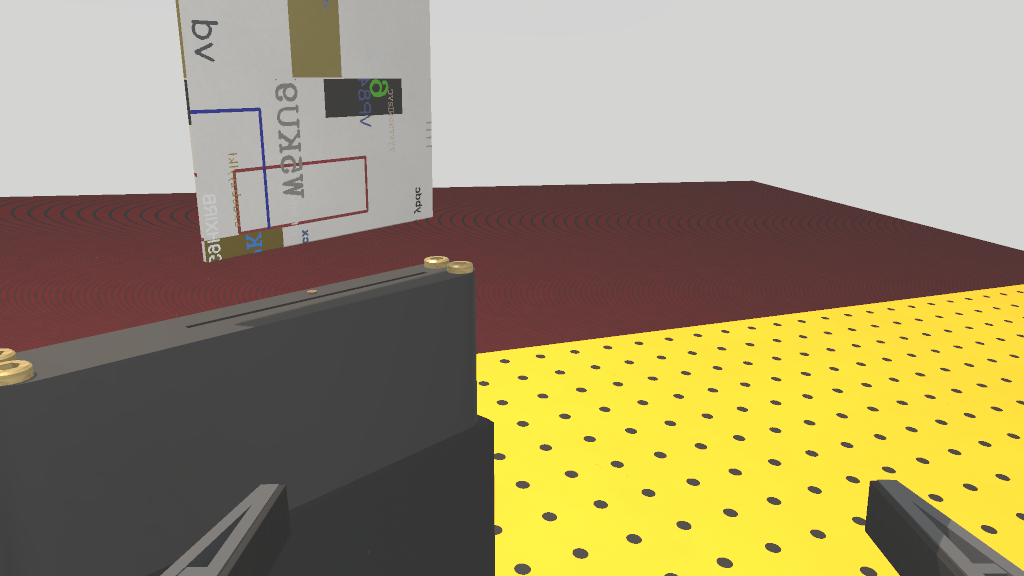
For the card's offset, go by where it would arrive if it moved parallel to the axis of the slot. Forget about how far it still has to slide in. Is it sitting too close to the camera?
No
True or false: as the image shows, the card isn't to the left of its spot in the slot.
True
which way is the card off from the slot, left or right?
right
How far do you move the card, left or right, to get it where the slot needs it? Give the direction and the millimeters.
3.0 mm left
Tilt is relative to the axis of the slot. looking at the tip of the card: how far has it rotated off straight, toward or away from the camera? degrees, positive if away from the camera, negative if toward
+2.5°
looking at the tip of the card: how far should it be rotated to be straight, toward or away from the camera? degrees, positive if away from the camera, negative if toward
-2.5°
